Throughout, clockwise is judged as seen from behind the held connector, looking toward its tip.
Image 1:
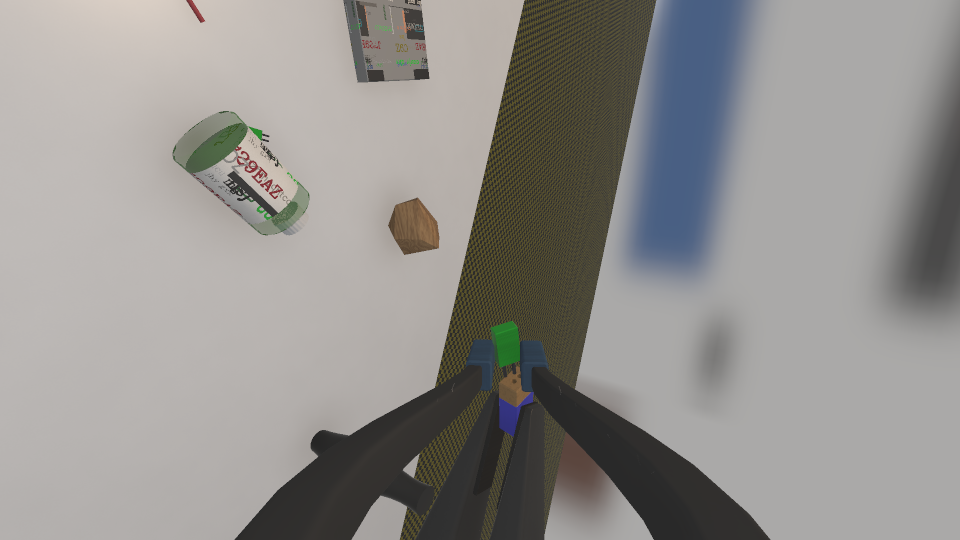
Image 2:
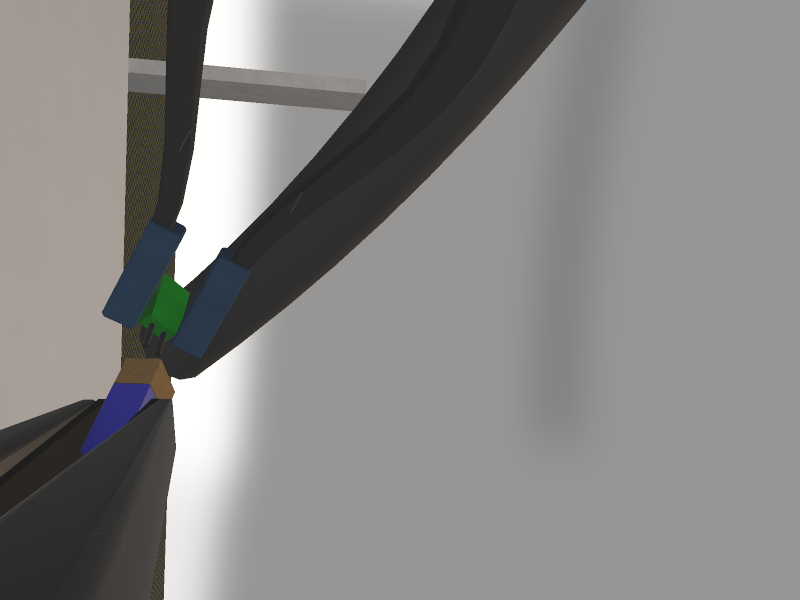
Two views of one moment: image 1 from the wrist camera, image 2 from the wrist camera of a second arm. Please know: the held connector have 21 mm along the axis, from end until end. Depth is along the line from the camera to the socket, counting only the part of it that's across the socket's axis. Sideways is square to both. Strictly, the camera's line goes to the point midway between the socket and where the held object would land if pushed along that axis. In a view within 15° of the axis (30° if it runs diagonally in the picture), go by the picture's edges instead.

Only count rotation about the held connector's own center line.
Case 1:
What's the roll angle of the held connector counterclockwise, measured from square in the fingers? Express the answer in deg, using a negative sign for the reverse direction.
+23.5

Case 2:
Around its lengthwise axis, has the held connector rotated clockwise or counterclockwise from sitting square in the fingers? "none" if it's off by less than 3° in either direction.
counterclockwise

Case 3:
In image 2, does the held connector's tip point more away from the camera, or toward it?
toward
